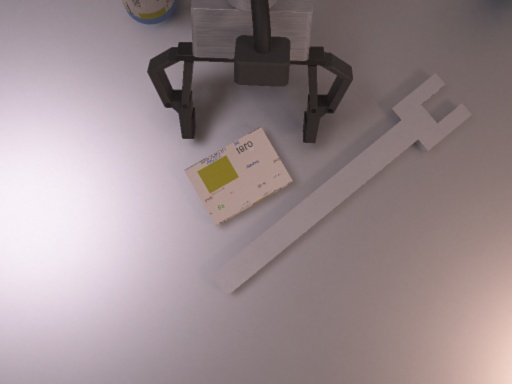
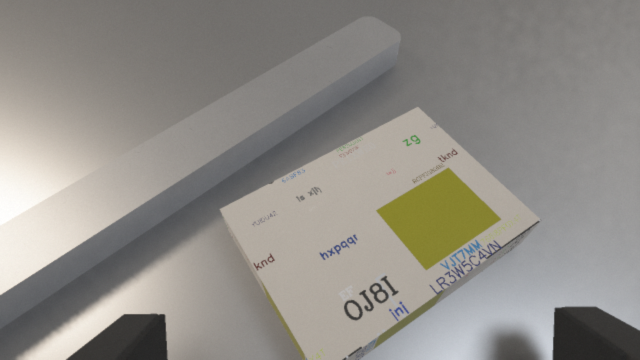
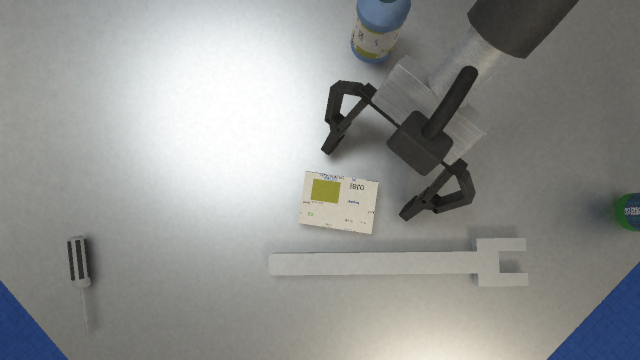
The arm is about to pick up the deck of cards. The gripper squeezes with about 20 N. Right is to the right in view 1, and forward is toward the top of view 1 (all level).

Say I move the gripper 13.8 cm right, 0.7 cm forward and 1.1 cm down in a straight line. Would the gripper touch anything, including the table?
Yes.
